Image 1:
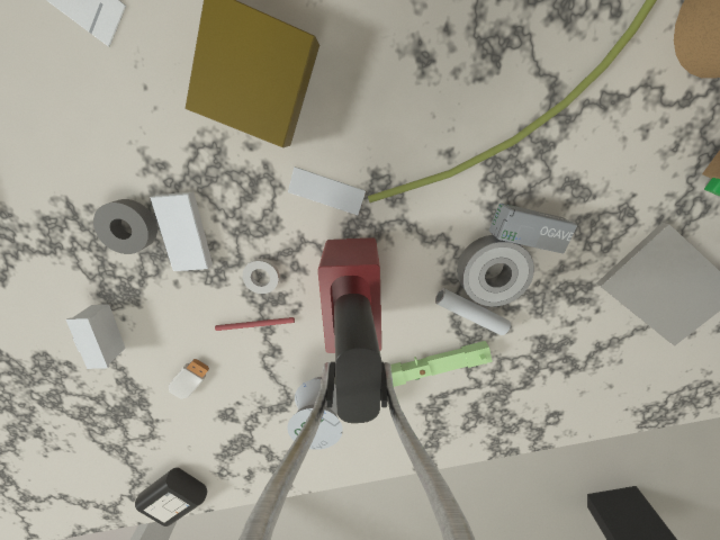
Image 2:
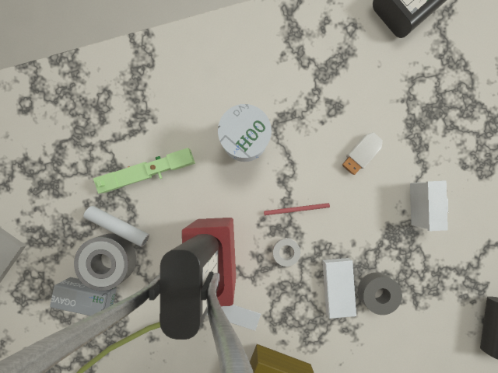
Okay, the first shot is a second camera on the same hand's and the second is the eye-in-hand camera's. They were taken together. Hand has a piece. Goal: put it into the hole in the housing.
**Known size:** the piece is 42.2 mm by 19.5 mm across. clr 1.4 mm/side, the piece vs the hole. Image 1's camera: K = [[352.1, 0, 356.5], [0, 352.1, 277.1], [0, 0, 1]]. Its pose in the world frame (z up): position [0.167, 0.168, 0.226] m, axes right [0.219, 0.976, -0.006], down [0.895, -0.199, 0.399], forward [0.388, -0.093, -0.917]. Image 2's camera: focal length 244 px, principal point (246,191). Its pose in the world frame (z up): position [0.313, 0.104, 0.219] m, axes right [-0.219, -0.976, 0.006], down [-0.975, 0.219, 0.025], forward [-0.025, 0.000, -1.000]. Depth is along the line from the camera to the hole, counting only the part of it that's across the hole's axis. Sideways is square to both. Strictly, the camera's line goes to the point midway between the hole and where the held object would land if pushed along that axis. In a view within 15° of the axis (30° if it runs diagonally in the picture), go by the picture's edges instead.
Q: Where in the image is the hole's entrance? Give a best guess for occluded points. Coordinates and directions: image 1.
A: (351,311)

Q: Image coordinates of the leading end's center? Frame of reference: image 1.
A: (352,327)

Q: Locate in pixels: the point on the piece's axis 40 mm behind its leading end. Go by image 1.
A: (357,376)

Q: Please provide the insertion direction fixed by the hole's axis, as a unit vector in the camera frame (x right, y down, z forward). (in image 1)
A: [0.01, -0.40, 0.92]

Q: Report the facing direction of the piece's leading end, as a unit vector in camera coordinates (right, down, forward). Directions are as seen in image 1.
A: [-0.07, -0.43, 0.90]

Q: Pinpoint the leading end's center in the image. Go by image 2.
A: (204,265)

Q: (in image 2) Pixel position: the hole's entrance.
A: (207,267)

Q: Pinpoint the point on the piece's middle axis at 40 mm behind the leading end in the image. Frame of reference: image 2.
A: (184,288)

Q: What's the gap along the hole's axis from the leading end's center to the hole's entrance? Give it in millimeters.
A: 9.5 mm

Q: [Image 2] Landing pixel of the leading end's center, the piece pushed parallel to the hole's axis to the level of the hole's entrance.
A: (206,261)

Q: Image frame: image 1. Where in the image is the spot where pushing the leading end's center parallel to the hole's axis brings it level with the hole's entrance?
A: (352,318)

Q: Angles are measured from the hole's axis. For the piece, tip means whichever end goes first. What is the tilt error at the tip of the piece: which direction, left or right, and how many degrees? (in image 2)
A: Right, 4.8°

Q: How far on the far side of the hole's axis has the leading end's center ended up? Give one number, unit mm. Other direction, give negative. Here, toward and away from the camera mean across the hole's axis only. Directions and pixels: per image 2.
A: -3.7

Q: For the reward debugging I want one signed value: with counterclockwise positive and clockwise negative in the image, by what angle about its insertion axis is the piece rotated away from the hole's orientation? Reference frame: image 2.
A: -2.6°

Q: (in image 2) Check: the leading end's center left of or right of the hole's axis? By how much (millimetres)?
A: left, 2.6 mm

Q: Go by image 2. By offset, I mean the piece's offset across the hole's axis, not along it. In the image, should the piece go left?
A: No

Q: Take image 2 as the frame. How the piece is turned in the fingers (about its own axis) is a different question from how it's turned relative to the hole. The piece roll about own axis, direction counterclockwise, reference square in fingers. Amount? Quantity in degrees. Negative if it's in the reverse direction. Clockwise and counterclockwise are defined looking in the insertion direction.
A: 0.0
